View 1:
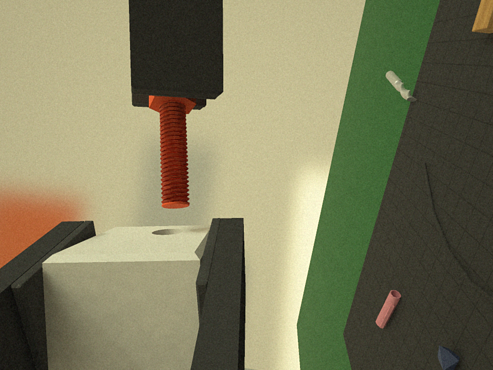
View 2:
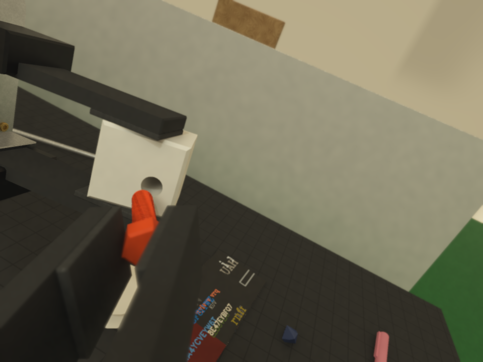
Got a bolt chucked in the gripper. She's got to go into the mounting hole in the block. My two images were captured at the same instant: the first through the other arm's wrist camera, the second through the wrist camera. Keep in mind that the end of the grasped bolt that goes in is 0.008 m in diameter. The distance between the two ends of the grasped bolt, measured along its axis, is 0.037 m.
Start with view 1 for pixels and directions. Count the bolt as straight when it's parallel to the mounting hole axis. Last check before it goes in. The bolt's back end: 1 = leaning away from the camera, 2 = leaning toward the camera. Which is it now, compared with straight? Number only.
1

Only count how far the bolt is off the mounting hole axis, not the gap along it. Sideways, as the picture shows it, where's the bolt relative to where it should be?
Too far right

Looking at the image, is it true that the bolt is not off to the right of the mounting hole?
No

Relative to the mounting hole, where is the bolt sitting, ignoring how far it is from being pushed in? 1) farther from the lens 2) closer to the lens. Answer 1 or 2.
2

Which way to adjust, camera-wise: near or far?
Far.
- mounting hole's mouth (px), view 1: [167, 231]
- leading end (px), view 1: [175, 206]
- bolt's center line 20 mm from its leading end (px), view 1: [173, 139]
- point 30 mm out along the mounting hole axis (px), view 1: [164, 125]
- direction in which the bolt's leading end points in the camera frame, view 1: [0.08, 0.97, -0.23]
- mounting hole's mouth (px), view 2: [151, 186]
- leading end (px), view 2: [142, 198]
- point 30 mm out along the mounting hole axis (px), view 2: [130, 219]
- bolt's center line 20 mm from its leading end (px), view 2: [144, 222]
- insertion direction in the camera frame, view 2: [-0.04, -0.33, 0.94]
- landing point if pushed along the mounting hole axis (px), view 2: [146, 192]
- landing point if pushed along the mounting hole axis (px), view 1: [176, 232]
